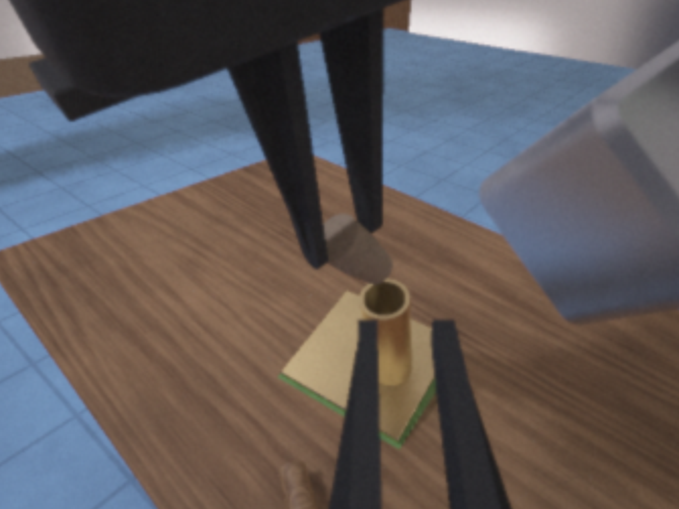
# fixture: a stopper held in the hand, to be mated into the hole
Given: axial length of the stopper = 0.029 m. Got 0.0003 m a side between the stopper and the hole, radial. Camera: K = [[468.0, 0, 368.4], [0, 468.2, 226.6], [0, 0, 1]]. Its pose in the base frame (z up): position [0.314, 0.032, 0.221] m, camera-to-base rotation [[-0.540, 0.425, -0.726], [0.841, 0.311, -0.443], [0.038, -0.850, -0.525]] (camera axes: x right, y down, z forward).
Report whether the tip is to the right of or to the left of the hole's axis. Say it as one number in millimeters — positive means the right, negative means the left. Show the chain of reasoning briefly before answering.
Tip at (378, 268), hole at (384, 298)
Gap along the axis ≈ 21.0 mm
Pushed straight in, it lands at (381, 301)
Its miss has a component of 3.2 px to the left
Scale that way ≈ 2.3 px/mm
Offset = 3.2 / 2.3 = 1.4 mm
Answer: -1.4
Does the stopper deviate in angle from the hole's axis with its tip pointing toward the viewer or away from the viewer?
Away
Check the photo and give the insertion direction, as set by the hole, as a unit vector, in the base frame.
[-0.23, 0.00, -0.97]
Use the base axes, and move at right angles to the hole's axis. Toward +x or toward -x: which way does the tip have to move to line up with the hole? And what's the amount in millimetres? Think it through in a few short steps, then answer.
Move to the right ≈ 1.4 mm, along [-0.57, 0.81, 0.13]
Move away from the viewer ≈ 1.4 mm, along [-0.79, -0.58, 0.18]
x: 1.4 × -0.57 + 1.4 × -0.79 = -1.9 mm
Answer: 1.9 mm -x
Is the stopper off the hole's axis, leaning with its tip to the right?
Yes
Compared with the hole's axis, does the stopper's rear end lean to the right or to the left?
Left
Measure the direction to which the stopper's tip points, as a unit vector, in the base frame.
[-0.62, 0.28, -0.73]
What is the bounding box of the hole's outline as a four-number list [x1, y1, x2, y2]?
[363, 282, 405, 315]
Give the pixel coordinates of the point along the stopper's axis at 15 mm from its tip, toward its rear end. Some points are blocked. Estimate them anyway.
(357, 253)
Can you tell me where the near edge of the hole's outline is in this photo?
(386, 315)
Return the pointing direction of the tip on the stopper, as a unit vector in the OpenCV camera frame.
[0.54, 0.45, 0.71]
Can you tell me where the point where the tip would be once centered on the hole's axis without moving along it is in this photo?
(381, 265)
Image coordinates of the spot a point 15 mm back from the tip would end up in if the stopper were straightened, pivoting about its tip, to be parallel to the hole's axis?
(375, 242)
